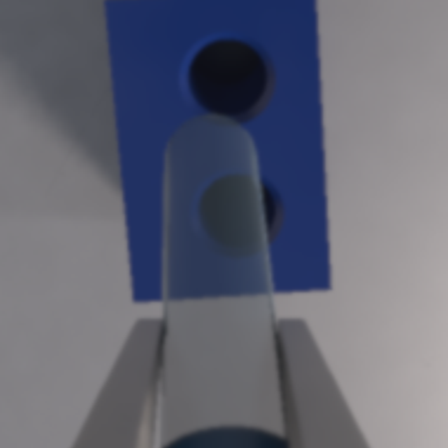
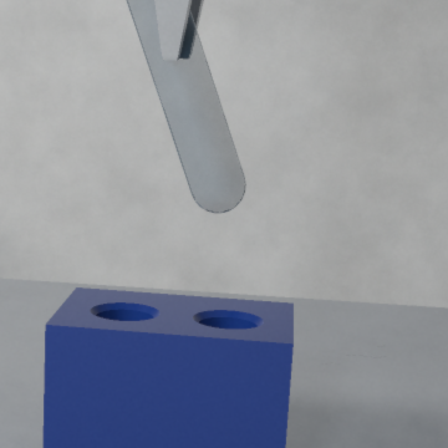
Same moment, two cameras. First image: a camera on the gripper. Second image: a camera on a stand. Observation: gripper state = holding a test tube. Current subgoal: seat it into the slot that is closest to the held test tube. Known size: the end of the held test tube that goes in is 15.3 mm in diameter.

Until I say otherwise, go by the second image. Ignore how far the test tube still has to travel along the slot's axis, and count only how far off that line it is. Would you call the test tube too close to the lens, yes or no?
No
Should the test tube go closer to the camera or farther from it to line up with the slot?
Closer
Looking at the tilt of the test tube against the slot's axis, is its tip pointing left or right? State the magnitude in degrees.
21° right
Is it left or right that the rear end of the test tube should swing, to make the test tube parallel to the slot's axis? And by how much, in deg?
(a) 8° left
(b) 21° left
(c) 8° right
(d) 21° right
d
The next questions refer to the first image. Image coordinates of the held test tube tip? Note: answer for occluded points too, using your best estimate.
(209, 132)
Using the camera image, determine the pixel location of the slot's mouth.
(227, 79)
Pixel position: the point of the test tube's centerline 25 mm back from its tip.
(214, 234)
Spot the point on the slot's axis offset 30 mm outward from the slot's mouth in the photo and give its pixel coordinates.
(228, 118)
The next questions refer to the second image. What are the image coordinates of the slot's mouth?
(228, 319)
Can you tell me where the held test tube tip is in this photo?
(226, 211)
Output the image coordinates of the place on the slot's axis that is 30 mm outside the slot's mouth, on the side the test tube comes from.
(234, 213)
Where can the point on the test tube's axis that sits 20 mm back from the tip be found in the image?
(203, 142)
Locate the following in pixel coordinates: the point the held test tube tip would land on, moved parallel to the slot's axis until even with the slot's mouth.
(220, 315)
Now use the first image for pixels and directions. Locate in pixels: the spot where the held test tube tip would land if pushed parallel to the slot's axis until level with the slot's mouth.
(211, 92)
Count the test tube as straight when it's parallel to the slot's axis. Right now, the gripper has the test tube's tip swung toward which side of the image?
Left
